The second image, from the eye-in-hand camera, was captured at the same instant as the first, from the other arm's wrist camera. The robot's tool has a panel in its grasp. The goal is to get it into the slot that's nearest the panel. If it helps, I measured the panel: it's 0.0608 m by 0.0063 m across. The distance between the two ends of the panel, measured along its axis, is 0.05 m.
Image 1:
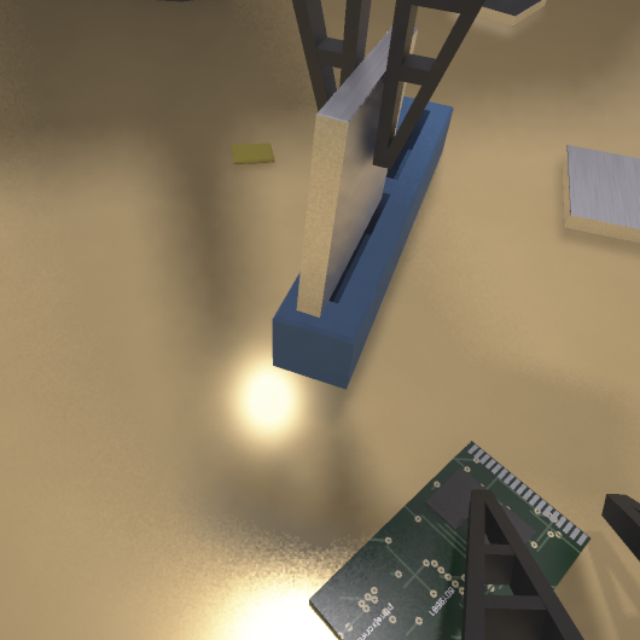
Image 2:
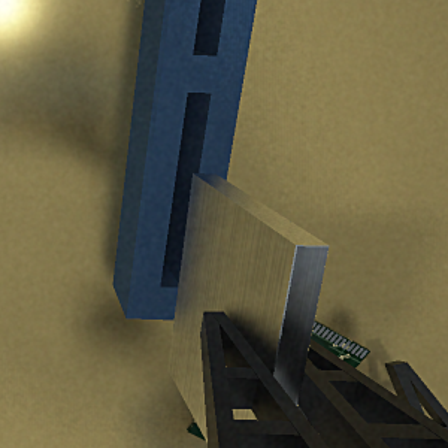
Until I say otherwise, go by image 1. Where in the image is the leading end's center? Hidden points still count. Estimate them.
(344, 247)

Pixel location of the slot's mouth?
(357, 240)

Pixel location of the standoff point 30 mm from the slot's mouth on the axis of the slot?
(370, 156)

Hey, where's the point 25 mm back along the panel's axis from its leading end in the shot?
(357, 168)

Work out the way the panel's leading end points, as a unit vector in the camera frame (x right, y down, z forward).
[-0.10, 0.67, 0.74]

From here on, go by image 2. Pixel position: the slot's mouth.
(184, 195)

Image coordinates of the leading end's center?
(190, 276)

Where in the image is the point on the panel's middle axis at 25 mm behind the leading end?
(229, 322)

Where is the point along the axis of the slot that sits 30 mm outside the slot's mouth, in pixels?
(224, 238)

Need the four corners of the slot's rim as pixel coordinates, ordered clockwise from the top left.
(187, 92), (211, 93), (181, 287), (160, 287)

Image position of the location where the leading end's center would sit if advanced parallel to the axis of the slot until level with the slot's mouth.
(177, 256)

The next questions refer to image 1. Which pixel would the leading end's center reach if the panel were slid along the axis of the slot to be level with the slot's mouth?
(340, 278)

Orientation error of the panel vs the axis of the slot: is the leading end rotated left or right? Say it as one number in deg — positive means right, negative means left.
-2.2

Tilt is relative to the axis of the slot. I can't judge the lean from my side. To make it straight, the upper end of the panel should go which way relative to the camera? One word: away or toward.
toward

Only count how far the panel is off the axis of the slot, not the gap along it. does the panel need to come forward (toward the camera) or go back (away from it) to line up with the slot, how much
back, 19.7 mm

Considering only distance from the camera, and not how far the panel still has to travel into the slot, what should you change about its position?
Move it farther from the camera
